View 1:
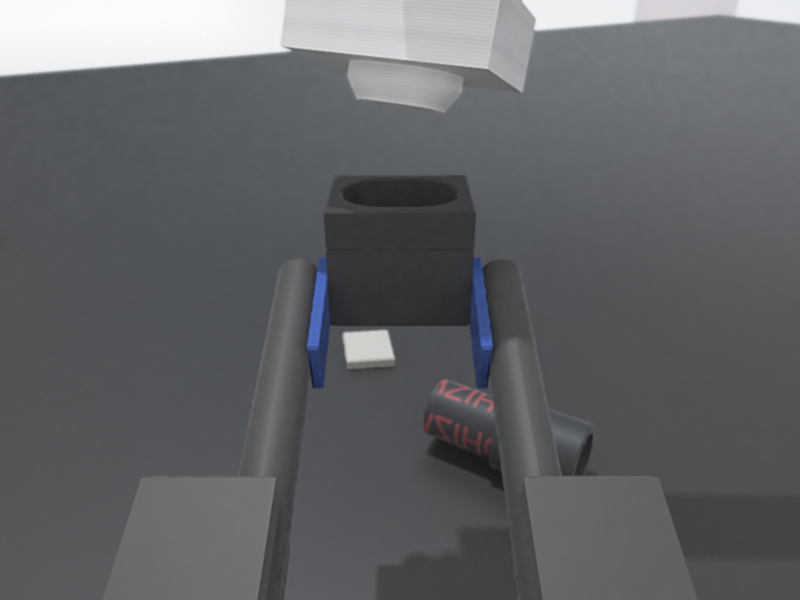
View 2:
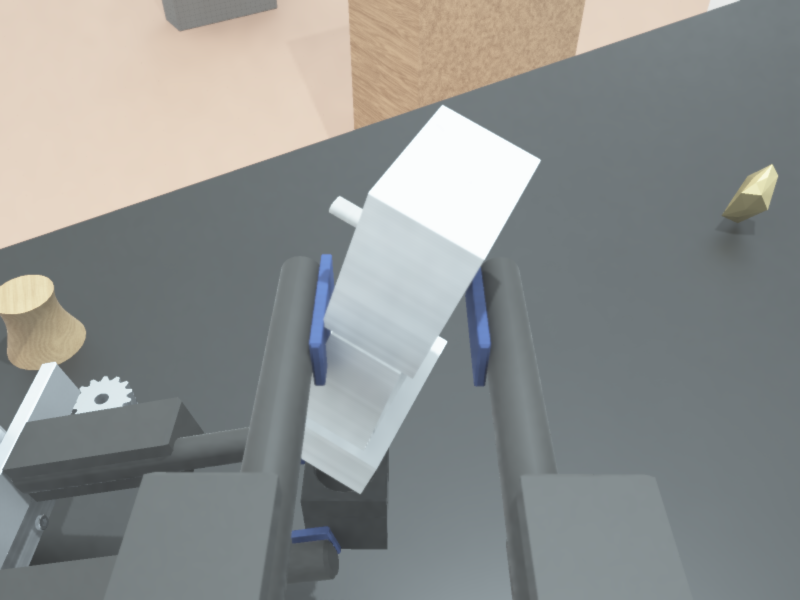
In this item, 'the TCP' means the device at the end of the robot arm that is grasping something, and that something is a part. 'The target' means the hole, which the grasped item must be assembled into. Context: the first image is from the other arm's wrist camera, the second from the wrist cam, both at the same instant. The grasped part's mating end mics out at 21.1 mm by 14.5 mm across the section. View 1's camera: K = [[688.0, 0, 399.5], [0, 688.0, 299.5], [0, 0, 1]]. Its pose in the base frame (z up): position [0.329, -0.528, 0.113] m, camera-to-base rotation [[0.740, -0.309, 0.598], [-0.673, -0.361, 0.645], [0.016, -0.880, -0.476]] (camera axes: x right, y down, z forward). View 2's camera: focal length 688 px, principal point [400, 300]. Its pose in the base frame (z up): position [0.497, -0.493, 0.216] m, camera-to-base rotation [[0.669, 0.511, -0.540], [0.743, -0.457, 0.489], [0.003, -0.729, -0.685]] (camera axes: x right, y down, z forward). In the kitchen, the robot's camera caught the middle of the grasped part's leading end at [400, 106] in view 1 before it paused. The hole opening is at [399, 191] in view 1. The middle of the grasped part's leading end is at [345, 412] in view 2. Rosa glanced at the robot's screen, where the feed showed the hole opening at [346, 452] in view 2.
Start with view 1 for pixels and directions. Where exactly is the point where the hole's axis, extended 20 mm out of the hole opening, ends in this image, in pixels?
[399, 83]
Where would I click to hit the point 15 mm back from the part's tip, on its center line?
[413, 19]
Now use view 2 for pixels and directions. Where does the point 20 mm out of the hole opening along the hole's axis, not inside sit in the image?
[342, 401]
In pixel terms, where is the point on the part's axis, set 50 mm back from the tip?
[407, 284]
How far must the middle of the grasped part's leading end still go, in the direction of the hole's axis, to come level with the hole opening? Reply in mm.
15.9 mm
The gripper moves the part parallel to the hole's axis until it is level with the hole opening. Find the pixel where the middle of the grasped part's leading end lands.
[348, 452]
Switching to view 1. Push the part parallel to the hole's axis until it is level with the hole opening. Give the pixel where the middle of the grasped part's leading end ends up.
[400, 190]
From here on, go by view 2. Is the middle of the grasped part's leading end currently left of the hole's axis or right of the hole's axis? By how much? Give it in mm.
Right, 0.4 mm
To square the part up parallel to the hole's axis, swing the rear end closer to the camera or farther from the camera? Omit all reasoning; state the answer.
Farther
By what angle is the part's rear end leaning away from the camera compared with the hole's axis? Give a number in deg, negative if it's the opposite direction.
-12
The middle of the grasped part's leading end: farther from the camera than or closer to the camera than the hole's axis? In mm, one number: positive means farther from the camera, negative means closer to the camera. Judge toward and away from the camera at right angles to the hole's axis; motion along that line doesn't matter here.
-0.1
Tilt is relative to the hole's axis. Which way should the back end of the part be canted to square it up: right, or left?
It should be canted left.
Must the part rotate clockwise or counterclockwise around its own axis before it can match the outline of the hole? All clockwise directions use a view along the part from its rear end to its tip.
Counterclockwise
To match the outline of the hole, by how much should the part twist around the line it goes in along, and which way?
Anticlockwise, 24°.
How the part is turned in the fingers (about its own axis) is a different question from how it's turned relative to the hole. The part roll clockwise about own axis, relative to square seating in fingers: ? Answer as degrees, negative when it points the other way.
26
